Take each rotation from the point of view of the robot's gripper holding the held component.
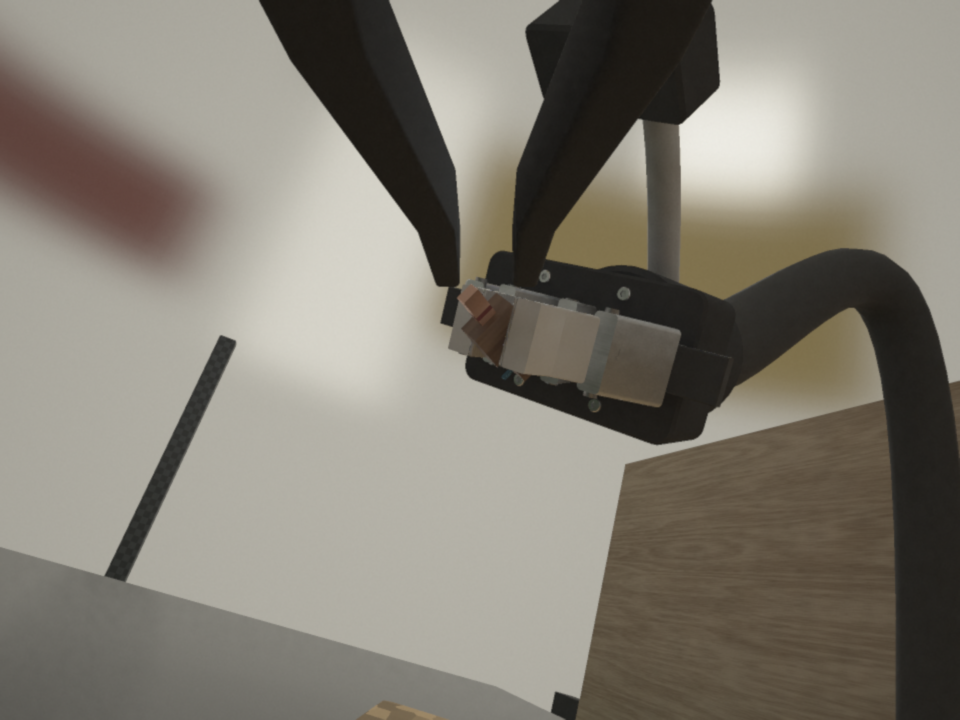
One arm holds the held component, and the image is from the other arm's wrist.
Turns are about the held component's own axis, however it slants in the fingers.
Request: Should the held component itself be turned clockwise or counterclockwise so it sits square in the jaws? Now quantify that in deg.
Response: clockwise, 19°
